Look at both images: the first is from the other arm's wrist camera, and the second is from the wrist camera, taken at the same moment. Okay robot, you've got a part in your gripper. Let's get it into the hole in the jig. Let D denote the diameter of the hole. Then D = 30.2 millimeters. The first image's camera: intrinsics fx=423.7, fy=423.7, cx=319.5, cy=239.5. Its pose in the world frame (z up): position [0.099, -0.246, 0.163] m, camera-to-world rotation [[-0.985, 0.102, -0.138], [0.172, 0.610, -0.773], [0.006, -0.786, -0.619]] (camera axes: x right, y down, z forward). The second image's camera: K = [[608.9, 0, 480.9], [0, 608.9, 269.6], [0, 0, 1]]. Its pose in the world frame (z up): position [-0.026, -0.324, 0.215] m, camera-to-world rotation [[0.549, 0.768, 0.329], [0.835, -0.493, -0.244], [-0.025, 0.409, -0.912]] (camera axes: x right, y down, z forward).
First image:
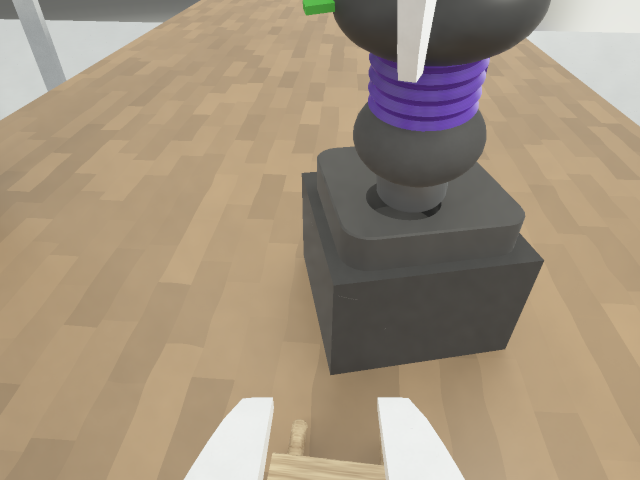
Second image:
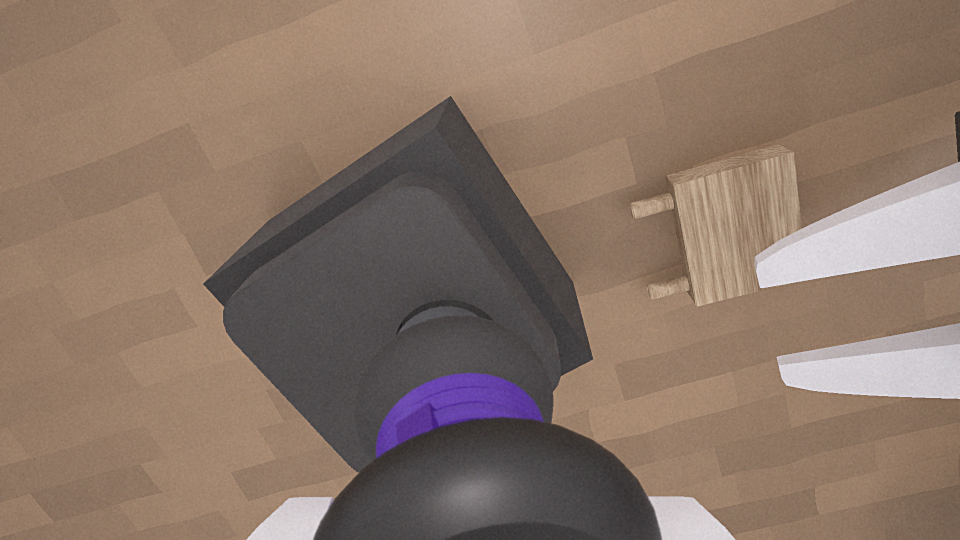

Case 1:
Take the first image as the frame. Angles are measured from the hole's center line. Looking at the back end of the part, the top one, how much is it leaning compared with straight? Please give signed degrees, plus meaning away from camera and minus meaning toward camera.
-10°
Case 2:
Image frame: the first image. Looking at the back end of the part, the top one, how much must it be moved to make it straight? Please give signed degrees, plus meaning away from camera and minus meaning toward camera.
+10°
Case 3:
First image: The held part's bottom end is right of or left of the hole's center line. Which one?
right
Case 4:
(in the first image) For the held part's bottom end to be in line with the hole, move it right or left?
left
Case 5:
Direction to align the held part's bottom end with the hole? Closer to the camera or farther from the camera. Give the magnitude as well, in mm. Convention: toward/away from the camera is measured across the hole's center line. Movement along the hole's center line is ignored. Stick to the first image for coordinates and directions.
closer, 0.8 mm
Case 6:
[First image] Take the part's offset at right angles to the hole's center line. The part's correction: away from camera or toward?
Toward the camera.
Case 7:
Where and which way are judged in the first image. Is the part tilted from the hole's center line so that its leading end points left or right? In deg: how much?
right, 1°
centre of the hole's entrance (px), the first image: [403, 198]
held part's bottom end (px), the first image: [410, 189]
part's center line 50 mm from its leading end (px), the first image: [426, 67]
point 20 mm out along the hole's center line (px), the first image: [410, 153]
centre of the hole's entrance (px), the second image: [449, 348]
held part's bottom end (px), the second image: [443, 349]
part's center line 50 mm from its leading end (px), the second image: [469, 483]
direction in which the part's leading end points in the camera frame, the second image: [-0.16, -0.40, 0.90]
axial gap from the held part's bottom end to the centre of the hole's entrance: 4.0 mm
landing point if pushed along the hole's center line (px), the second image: [444, 342]
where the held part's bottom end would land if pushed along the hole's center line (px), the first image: [409, 198]
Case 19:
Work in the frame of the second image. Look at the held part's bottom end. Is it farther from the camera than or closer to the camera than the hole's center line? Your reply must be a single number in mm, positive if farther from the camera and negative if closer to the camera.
-1.9
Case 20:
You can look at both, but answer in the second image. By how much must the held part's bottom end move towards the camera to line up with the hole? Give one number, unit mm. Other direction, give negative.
-1.9
